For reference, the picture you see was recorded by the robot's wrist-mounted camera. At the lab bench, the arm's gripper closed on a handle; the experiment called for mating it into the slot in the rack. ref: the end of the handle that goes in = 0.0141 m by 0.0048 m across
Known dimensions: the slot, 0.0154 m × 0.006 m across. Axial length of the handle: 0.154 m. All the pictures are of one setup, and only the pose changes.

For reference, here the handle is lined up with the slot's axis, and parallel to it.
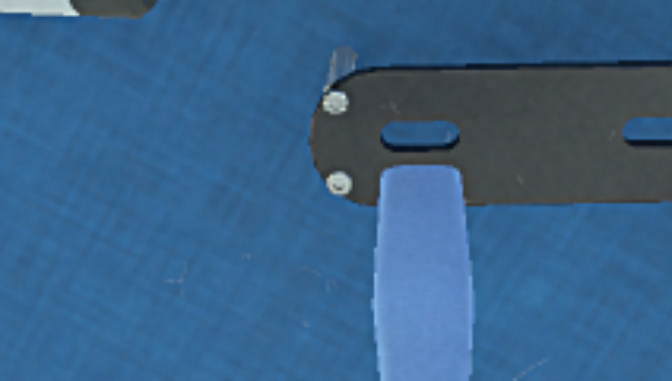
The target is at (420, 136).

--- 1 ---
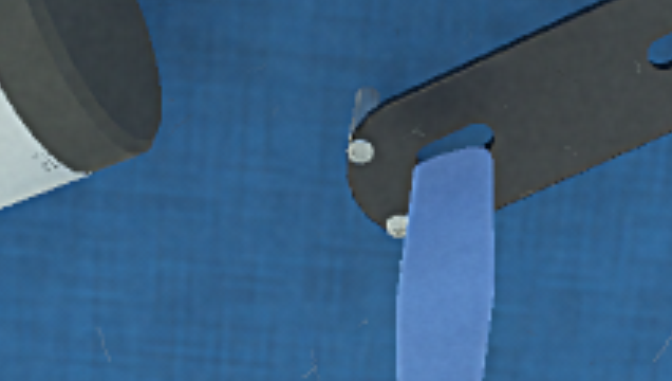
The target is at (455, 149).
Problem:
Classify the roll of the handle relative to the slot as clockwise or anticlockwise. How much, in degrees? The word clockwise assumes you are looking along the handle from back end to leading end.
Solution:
8.2° clockwise
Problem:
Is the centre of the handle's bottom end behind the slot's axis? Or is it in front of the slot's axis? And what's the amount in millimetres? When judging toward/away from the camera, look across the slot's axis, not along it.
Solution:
1.8 mm in front
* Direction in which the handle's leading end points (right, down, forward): [0.07, -0.31, 0.95]

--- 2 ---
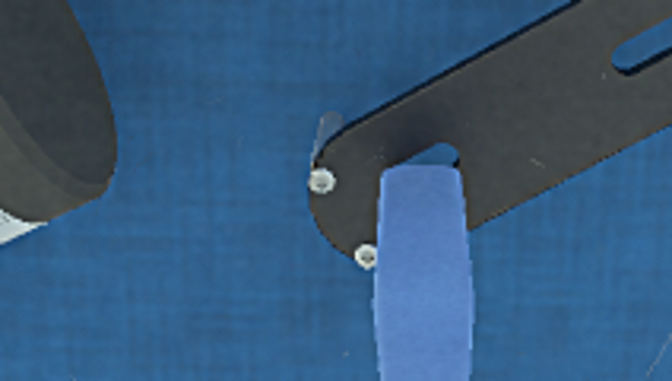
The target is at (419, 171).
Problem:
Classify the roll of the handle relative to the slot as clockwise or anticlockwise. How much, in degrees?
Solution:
28.5° clockwise
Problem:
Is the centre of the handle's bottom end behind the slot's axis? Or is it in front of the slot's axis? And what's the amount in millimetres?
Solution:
0.1 mm in front
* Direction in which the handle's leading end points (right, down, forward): [0.02, -0.29, 0.96]

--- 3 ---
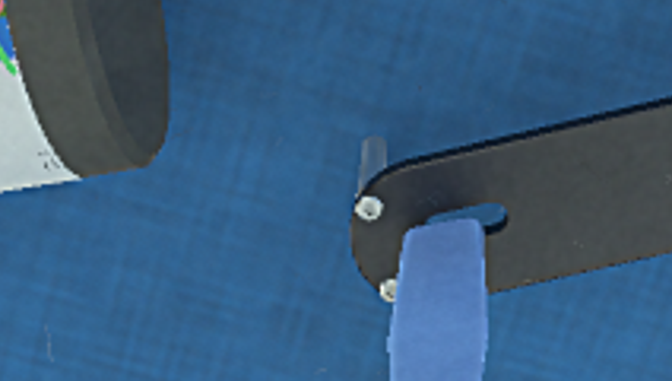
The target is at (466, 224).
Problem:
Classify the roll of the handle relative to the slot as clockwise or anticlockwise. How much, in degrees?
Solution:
2.6° clockwise
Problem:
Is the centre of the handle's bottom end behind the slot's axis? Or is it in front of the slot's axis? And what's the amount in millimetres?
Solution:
0.7 mm behind
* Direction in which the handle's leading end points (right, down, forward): [0.06, -0.19, 0.98]

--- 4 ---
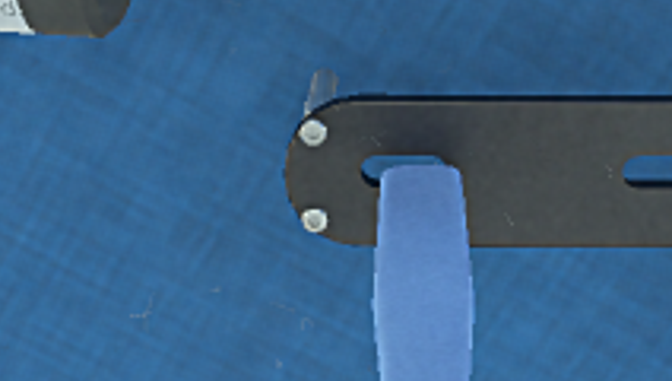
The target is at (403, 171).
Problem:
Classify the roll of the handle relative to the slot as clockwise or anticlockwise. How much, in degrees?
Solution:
1.3° anticlockwise
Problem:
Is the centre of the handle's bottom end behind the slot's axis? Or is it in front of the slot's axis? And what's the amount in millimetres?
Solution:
0.1 mm behind
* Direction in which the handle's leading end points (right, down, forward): [0.02, -0.29, 0.96]

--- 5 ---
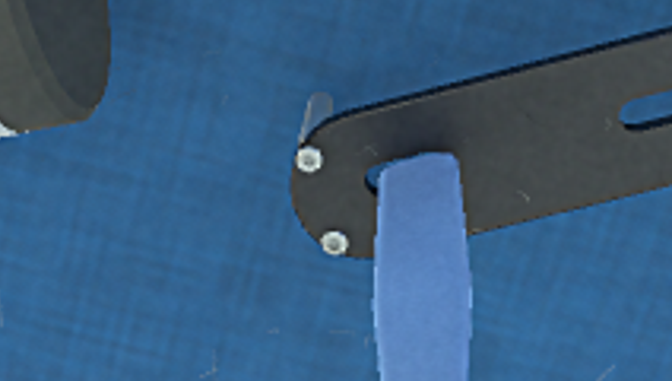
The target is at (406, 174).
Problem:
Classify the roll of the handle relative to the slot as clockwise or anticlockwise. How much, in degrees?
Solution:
0.0°
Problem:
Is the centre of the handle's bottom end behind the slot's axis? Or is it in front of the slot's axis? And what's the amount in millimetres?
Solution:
1.7 mm in front
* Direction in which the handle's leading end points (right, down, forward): [0.02, -0.30, 0.95]

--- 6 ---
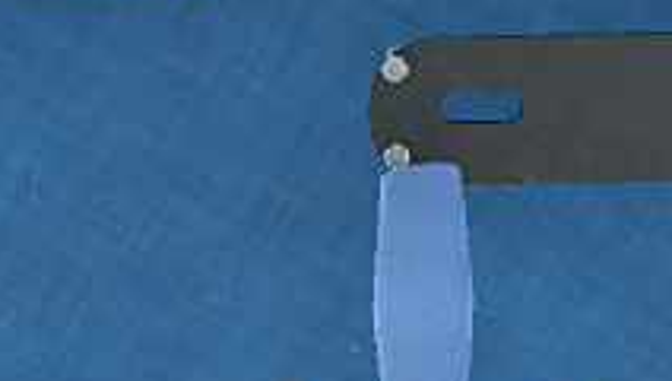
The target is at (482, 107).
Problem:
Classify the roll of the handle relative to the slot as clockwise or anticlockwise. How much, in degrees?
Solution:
6.2° anticlockwise
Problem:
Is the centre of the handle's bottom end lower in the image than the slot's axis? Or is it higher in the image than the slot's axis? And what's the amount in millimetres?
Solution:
10.6 mm lower
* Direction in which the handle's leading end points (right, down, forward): [0.02, -0.29, 0.96]

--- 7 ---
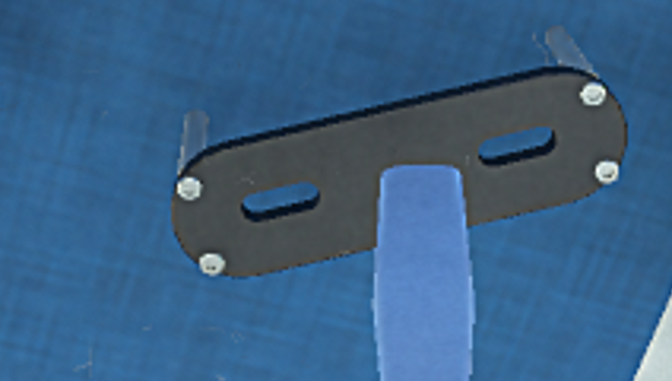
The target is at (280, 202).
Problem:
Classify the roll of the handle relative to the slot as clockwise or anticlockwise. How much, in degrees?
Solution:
10.8° clockwise
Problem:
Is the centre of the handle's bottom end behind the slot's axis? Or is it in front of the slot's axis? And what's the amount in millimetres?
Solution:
9.5 mm in front
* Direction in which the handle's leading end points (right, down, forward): [0.02, -0.29, 0.96]
